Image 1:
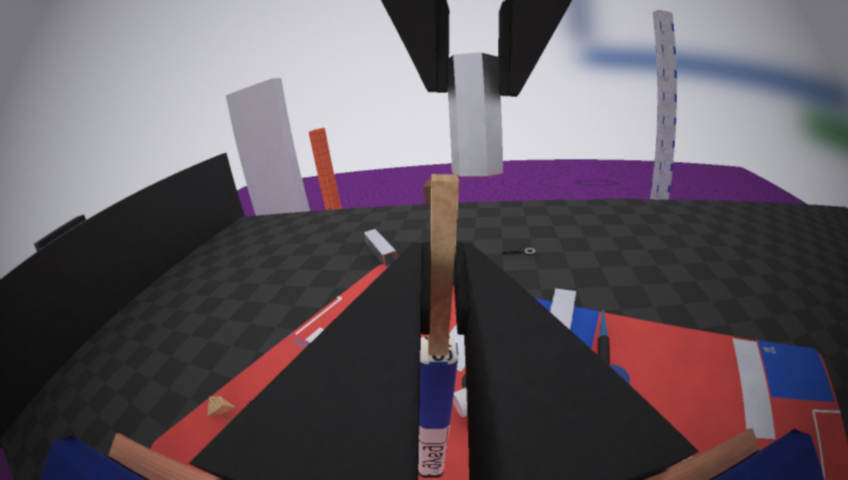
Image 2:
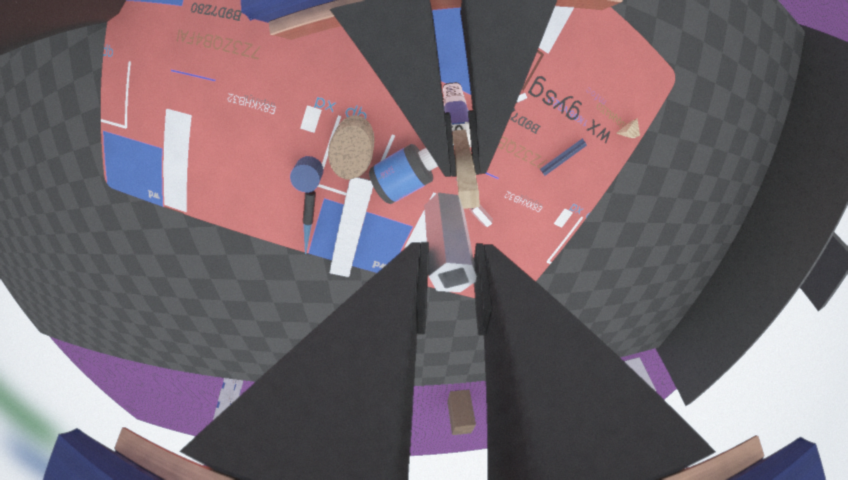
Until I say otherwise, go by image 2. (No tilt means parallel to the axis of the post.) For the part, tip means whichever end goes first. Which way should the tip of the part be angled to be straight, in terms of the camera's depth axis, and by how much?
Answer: Away from the camera, 6°

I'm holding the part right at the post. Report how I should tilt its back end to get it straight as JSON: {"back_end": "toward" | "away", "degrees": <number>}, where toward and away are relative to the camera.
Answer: {"back_end": "toward", "degrees": 6}

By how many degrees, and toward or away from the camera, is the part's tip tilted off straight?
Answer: 6 degrees, toward the camera.

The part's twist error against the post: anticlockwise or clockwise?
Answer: The twist error is anticlockwise.

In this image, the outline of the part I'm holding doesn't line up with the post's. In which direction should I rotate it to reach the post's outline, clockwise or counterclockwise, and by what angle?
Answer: Clockwise, 12°.

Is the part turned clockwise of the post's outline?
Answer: No.

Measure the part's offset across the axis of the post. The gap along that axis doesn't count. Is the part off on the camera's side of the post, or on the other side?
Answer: the other side

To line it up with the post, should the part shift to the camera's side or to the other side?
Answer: the camera's side

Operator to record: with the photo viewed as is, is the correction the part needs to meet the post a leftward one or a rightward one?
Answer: Rightward

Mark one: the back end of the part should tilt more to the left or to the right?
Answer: left
